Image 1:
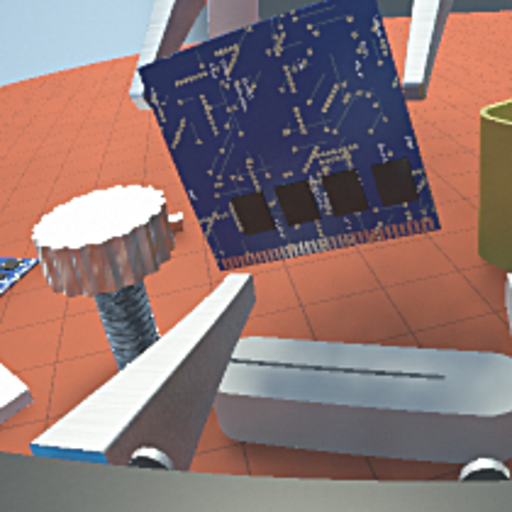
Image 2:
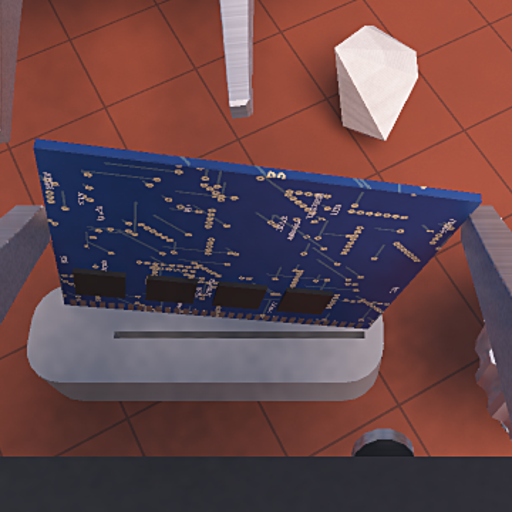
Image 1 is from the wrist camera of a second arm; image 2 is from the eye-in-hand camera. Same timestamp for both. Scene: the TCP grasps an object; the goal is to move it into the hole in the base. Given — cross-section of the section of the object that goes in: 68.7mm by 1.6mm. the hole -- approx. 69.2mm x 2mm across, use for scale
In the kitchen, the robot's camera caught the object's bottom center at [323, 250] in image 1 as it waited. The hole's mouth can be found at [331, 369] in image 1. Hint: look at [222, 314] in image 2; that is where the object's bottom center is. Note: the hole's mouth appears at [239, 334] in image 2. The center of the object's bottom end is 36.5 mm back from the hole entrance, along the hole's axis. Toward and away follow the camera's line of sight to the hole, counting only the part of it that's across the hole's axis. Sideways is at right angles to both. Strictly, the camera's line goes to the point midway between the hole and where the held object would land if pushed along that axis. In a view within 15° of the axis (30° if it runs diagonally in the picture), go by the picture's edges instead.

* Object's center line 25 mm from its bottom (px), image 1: [293, 169]
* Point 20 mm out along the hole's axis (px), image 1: [323, 314]
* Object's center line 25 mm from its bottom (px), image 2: [237, 272]
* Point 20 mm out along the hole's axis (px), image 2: [231, 309]
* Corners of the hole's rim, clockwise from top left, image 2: [118, 331], [361, 331], [361, 338], [117, 338]
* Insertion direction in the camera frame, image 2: [0.00, 0.45, 0.89]
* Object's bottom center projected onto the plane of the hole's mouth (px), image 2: [239, 360]
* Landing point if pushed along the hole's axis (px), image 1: [336, 354]

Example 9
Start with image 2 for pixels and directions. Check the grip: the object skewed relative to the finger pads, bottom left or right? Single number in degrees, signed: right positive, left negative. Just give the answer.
-14

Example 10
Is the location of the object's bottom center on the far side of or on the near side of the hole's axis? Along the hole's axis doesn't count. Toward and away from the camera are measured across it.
Near side

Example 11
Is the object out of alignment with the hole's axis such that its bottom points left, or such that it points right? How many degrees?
13 deg left

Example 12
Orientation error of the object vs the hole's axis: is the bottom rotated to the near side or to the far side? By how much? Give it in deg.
5 deg to the far side

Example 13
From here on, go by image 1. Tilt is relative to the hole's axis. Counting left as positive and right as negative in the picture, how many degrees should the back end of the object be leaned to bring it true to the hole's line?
-13°
